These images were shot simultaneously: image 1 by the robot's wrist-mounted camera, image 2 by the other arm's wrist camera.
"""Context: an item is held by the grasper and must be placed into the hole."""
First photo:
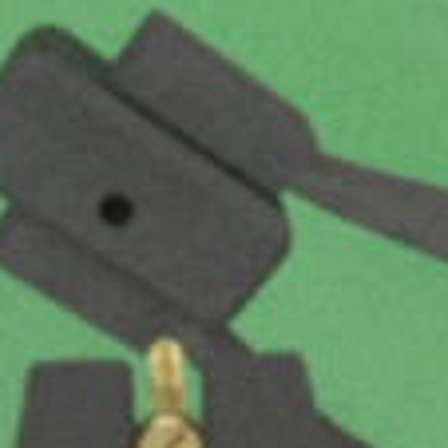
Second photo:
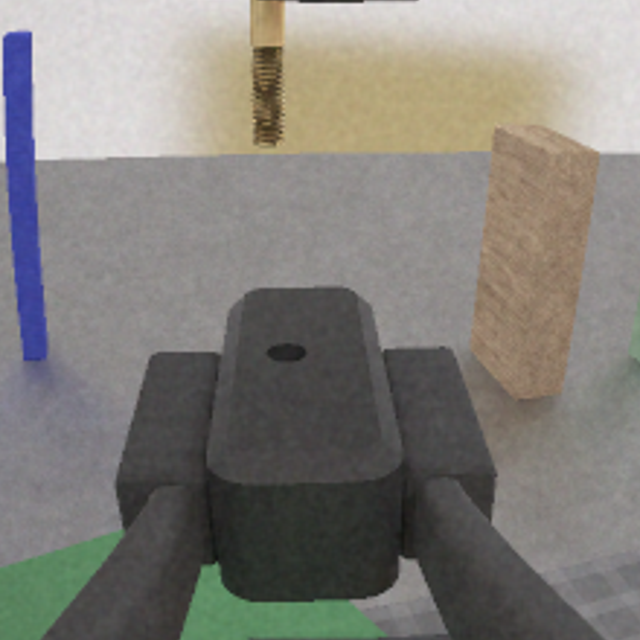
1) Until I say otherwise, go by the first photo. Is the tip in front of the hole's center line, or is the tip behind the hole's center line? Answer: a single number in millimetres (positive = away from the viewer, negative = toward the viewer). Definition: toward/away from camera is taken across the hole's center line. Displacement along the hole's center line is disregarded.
5.0

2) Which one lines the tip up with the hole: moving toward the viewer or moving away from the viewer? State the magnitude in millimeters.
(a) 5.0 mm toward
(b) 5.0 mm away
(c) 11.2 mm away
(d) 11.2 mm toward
a
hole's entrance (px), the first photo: (115, 210)
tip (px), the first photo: (165, 353)
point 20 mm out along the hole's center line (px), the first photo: (111, 288)
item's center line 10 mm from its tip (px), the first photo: (167, 407)
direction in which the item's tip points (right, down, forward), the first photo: [-0.11, -0.36, 0.93]
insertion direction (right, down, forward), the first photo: [-0.11, -0.36, 0.93]
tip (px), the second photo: (268, 143)
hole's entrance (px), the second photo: (286, 352)
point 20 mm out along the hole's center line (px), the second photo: (282, 166)
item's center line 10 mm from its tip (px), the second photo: (267, 27)
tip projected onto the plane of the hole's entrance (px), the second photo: (276, 386)
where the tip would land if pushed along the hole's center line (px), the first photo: (161, 251)

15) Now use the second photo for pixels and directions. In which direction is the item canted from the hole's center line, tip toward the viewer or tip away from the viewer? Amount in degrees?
0°
